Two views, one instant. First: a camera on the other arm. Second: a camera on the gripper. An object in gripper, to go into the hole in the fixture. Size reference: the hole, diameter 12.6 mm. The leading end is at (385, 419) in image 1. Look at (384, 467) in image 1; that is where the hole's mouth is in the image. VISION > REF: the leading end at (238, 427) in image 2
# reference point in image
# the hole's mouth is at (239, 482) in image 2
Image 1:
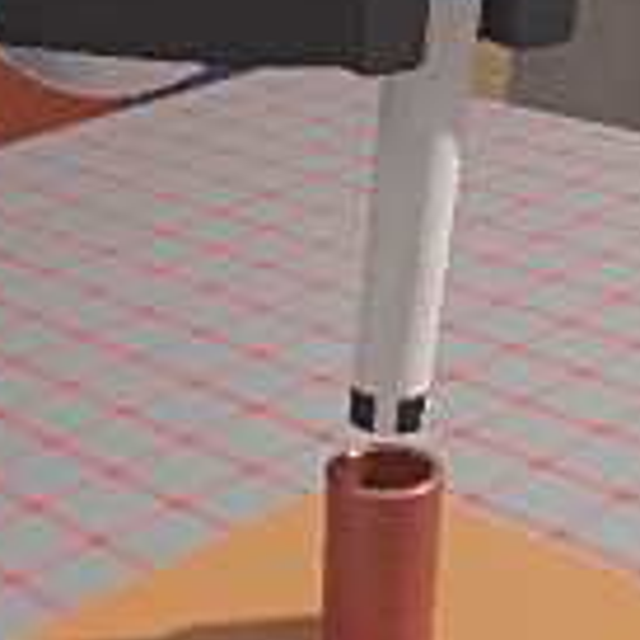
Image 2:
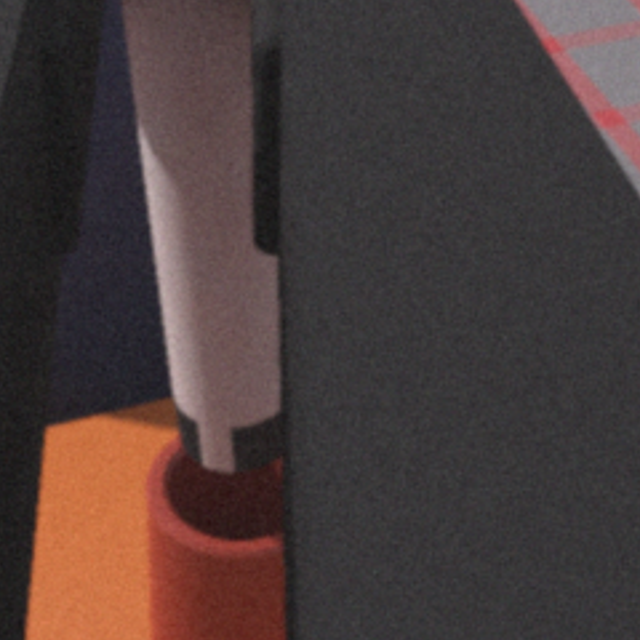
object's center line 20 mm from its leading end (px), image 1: (403, 267)
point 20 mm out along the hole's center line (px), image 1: (390, 323)
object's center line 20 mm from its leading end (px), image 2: (218, 245)
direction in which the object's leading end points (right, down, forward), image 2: [0.08, 0.87, 0.48]
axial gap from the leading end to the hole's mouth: 6.8 mm
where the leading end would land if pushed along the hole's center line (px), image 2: (238, 485)
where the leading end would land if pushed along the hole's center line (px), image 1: (383, 466)

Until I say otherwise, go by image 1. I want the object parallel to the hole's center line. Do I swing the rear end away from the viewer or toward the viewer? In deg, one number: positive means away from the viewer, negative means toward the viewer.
-2.3

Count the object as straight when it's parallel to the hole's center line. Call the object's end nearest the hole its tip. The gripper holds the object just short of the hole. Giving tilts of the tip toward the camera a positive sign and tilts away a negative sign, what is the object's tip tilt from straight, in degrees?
+2.3°

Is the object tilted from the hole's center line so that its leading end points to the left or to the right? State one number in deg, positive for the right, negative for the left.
-4.3

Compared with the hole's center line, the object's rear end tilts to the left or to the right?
right
